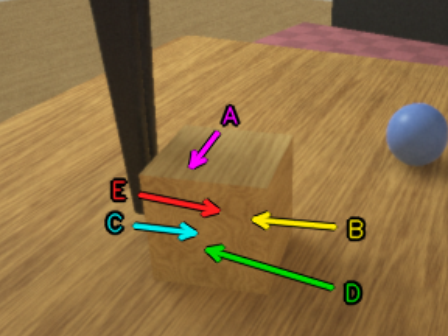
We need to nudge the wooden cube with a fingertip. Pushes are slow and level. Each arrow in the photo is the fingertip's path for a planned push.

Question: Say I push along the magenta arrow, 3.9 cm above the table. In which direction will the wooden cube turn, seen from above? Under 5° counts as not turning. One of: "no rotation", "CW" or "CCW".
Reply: CCW
